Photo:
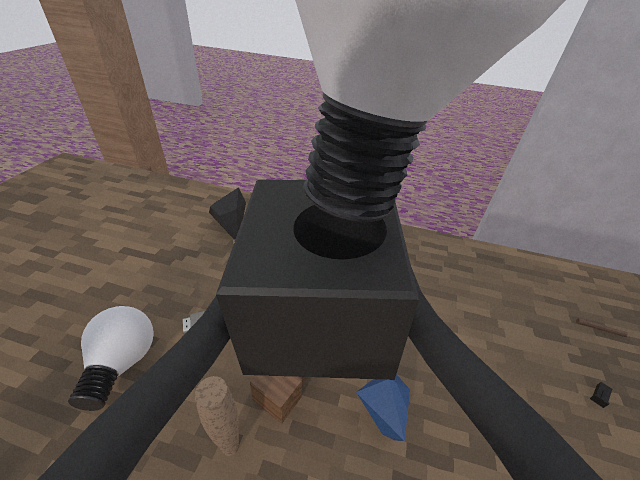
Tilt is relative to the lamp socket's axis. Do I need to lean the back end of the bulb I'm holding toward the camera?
Yes.
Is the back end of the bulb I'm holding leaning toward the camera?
No.
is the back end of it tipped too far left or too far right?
right
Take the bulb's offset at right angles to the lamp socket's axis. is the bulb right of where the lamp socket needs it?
yes
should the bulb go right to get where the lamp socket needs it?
no
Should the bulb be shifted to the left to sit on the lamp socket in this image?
Yes
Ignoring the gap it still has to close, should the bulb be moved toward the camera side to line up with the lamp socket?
Yes
